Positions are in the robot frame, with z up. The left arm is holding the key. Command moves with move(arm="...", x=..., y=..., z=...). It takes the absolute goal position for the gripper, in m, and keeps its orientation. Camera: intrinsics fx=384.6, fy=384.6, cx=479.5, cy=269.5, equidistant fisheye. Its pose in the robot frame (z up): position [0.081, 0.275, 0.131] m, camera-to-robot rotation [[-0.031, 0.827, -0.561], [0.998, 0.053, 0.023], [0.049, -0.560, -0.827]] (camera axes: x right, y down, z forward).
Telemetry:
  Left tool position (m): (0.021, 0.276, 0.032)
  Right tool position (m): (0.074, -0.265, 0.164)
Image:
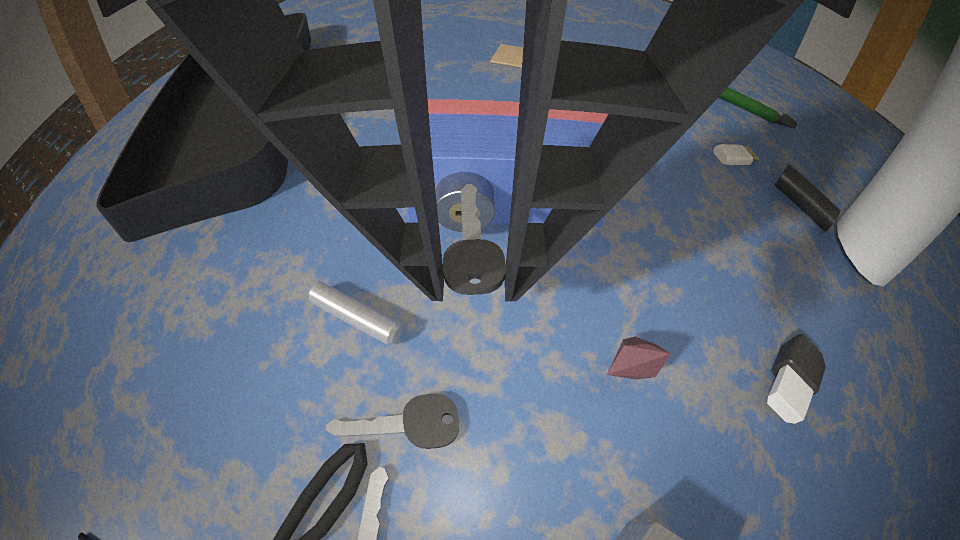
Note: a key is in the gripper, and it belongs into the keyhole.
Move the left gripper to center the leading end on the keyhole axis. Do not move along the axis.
move(arm="left", x=0.021, y=0.274, z=0.017)
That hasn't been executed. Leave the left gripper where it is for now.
move(arm="left", x=0.021, y=0.276, z=0.032)
